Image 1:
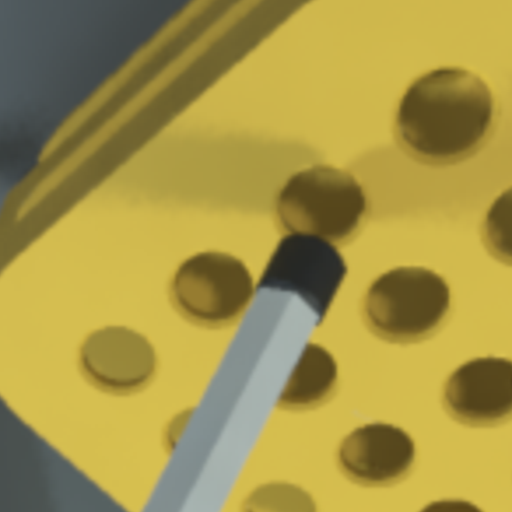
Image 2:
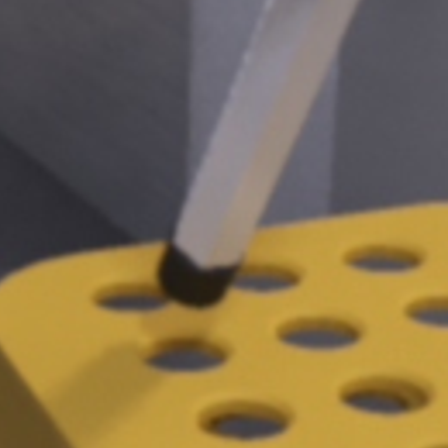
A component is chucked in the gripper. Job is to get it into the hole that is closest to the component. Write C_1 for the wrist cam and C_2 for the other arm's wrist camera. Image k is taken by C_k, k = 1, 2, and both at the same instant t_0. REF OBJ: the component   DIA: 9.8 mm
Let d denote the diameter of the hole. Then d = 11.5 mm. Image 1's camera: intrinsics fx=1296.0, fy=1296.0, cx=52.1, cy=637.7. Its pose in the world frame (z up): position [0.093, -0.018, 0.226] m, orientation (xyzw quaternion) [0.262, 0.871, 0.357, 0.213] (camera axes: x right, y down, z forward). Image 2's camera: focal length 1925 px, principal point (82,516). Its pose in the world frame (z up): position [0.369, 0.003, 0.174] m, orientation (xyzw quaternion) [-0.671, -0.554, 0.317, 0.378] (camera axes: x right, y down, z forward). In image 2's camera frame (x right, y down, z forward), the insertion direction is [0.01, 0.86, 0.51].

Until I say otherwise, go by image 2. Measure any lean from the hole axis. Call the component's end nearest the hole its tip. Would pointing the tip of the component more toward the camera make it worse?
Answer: No

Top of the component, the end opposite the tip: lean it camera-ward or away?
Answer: Away

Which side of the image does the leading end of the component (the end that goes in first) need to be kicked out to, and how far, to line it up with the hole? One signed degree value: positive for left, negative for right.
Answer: -14.2°

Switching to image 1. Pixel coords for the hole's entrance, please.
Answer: (320,209)

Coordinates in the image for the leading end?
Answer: (314,253)

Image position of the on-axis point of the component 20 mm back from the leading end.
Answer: (250,377)

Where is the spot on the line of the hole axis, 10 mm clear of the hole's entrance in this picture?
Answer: (316,248)

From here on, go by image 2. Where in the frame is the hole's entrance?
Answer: (183,349)

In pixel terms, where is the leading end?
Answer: (190,283)

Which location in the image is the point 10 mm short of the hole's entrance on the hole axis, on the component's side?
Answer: (185,280)

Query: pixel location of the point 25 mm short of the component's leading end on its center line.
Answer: (245,155)

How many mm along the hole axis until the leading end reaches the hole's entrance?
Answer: 9.8 mm

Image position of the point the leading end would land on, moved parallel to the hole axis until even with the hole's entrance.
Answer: (188,351)

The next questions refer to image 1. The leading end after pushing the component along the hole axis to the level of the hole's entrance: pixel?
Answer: (318,214)
